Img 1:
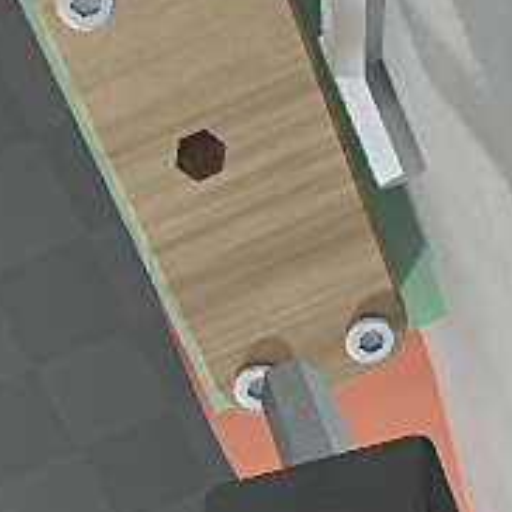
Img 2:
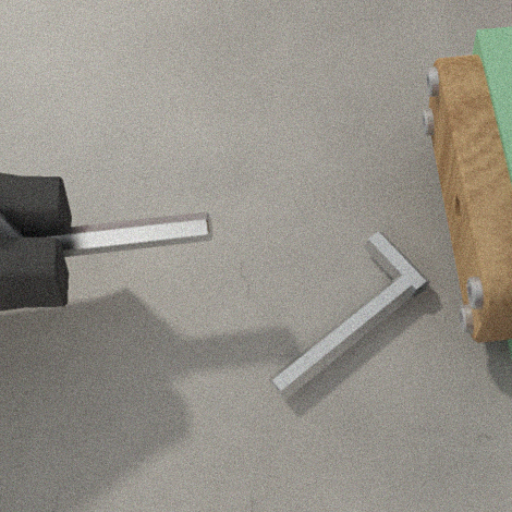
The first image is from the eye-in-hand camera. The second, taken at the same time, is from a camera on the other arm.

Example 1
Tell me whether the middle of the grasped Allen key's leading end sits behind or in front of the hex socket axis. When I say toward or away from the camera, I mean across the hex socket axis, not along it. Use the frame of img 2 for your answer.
behind
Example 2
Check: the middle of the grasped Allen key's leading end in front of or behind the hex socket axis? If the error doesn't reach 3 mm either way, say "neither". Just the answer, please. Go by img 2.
neither
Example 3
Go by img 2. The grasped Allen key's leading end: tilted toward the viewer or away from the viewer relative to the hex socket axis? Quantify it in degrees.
0°
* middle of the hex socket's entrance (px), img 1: [201, 155]
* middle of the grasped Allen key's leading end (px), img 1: [290, 386]
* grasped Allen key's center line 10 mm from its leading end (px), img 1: [312, 444]
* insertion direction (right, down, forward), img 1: [-0.20, -0.56, 0.80]
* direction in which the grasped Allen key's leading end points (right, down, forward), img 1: [-0.20, -0.56, 0.80]
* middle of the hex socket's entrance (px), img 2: [458, 208]
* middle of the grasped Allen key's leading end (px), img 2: [210, 226]
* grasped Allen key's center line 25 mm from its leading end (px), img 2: [82, 240]
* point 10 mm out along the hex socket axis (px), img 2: [410, 214]
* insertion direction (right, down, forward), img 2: [0.99, -0.12, 0.09]
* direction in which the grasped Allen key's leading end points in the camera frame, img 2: [0.99, -0.12, 0.09]
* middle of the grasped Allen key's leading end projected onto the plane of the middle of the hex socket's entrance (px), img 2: [455, 198]
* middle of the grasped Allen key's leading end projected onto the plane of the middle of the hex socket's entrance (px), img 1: [210, 175]
